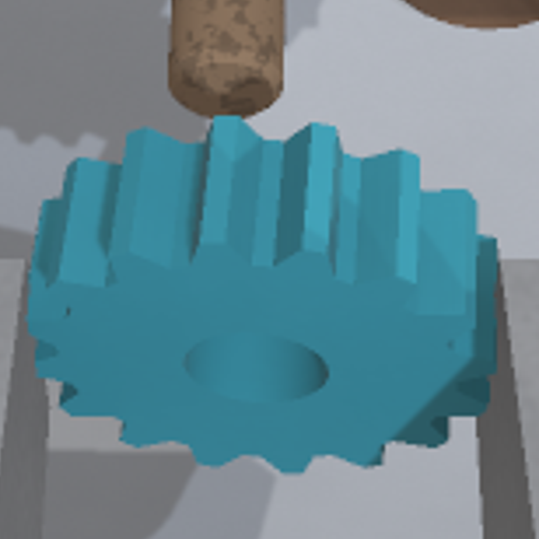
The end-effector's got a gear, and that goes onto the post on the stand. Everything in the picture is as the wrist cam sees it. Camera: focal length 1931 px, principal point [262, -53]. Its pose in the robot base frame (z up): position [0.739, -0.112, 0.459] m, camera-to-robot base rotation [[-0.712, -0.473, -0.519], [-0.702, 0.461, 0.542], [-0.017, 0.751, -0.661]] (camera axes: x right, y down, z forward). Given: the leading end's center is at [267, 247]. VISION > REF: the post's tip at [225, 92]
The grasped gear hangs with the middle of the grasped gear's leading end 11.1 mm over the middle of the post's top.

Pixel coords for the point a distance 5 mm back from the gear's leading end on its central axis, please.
[260, 324]

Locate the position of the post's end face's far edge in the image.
[224, 120]

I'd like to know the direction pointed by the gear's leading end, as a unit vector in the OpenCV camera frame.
[0.08, -0.77, 0.64]

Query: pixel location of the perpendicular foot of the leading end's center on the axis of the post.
[219, 245]

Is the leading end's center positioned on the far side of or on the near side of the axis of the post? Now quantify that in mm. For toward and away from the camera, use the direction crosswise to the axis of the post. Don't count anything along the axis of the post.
far side, 0.1 mm

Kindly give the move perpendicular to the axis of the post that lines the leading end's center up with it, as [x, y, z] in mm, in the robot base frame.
[2.1, 1.8, 0.0]

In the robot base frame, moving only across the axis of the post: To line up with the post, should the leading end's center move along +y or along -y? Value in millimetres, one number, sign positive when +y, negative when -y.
1.8

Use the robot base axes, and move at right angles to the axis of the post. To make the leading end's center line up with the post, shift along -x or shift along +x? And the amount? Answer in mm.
+x, 2.1 mm

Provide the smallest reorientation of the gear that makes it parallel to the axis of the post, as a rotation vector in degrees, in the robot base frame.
[4, -1, 0]

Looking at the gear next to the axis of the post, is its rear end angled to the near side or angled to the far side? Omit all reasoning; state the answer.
far side

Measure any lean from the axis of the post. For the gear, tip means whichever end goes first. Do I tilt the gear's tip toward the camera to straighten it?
No.

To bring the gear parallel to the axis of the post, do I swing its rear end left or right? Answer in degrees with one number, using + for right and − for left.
4

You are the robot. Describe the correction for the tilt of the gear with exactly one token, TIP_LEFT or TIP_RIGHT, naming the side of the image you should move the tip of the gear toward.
TIP_LEFT
